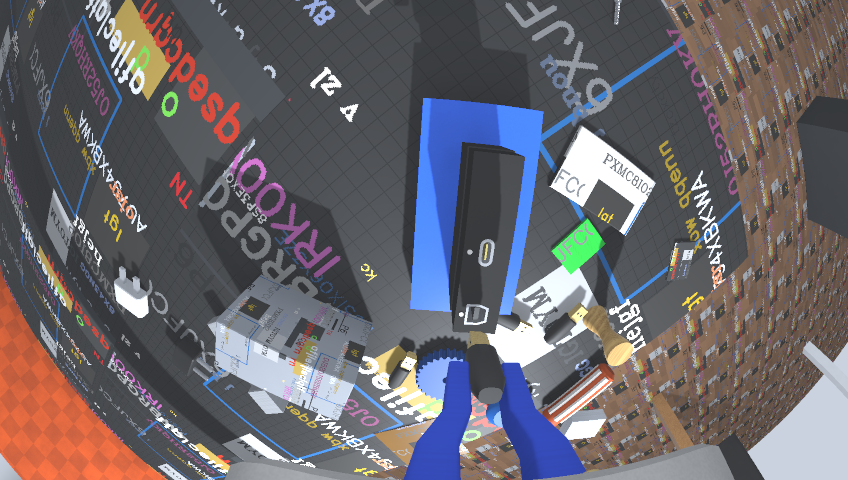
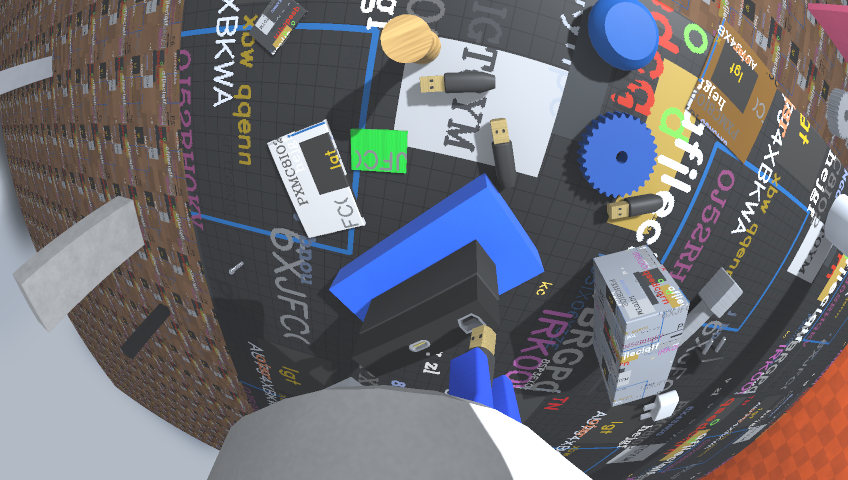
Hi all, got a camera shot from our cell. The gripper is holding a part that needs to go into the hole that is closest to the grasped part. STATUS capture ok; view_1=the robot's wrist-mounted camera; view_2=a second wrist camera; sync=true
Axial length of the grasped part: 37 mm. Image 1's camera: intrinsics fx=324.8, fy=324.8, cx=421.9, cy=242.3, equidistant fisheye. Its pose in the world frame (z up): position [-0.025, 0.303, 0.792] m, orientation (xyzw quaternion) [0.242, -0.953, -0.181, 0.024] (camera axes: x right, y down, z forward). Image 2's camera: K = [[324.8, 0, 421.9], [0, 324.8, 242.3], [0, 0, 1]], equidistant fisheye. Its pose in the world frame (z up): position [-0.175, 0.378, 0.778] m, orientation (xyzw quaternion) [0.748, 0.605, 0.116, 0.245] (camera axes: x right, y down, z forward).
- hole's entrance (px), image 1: (476, 314)
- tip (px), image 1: (477, 339)
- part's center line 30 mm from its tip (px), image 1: (487, 383)
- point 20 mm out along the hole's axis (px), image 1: (481, 344)
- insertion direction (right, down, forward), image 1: [0.04, -0.36, 0.93]
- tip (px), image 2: (483, 331)
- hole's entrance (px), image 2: (470, 323)
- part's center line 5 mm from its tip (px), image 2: (481, 341)
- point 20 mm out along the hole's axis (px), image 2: (469, 358)
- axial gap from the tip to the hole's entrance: 8.8 mm
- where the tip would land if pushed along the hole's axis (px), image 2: (482, 316)
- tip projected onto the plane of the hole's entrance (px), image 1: (475, 327)
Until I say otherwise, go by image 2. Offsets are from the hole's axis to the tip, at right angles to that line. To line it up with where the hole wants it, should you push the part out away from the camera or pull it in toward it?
Push out
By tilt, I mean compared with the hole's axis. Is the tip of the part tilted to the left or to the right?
The tip is tilted to the right.
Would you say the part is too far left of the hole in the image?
No
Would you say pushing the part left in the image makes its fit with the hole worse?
No
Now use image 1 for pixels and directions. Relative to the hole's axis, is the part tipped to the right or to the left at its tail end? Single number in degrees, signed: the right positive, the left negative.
2.1
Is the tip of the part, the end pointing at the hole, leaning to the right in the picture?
No
